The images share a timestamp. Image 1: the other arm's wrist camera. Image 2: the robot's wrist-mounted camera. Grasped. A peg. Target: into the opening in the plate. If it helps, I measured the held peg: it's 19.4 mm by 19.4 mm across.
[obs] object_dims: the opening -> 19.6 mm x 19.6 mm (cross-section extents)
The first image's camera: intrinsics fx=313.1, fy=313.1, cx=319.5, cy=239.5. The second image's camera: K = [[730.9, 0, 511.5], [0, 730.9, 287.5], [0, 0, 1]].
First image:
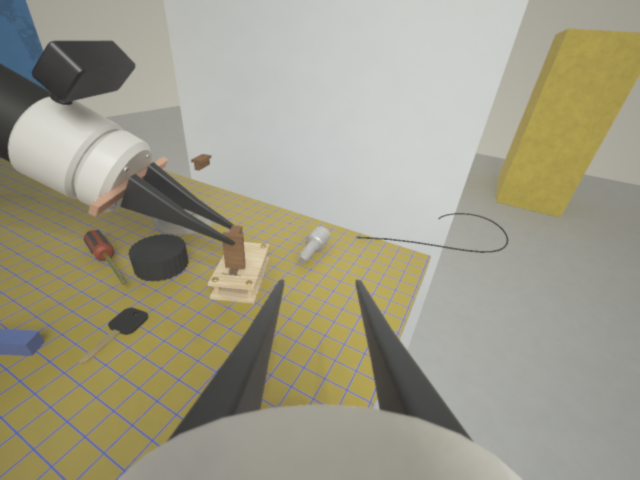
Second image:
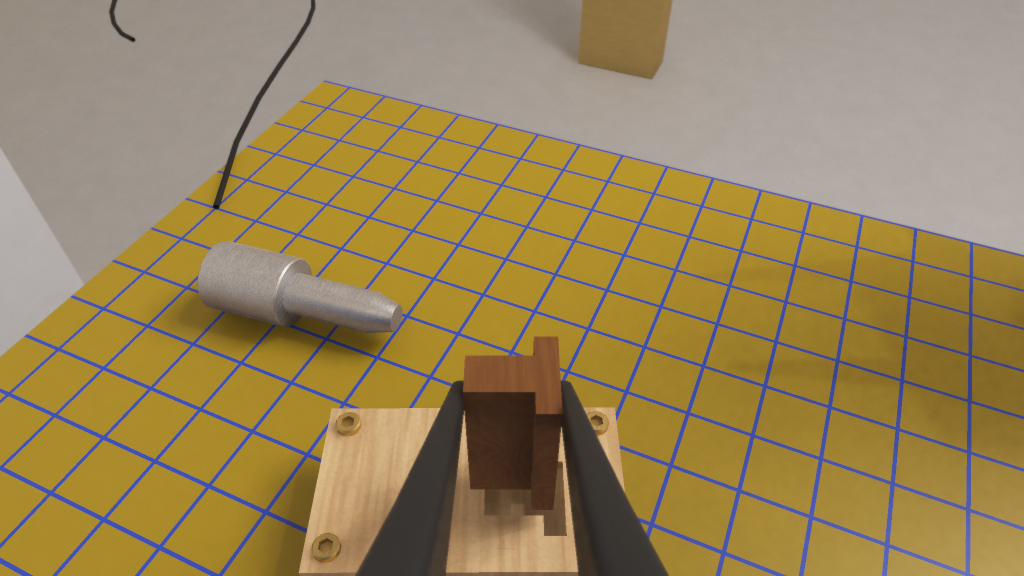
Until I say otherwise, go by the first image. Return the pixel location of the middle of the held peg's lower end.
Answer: (237, 262)

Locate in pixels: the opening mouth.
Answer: (234, 269)

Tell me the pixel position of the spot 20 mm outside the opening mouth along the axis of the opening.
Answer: (232, 253)

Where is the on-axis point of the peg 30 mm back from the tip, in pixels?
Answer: (235, 238)

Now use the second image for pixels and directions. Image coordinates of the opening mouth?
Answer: (524, 497)

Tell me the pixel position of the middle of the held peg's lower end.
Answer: (511, 472)

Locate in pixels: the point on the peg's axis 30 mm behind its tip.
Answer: (511, 399)

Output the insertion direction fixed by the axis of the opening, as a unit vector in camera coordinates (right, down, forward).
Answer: [0.00, 0.69, 0.72]

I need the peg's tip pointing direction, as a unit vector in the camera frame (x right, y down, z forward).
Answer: [0.00, 0.69, 0.72]

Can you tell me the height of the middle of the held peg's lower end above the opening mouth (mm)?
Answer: 6.5 mm

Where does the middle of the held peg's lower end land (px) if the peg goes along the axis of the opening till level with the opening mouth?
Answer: (511, 485)

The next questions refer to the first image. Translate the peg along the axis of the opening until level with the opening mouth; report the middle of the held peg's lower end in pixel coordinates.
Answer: (238, 267)

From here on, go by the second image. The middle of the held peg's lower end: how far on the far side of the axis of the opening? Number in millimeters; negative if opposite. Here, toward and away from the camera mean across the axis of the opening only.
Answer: 3.2

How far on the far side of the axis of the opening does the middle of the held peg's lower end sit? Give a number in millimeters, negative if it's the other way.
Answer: 3.2
